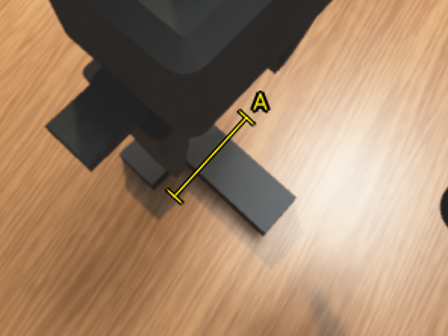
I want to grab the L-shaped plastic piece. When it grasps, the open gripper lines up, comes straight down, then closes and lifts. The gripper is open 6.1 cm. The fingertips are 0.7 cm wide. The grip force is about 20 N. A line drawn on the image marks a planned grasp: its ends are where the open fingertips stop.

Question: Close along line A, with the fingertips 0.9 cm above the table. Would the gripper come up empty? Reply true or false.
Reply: false
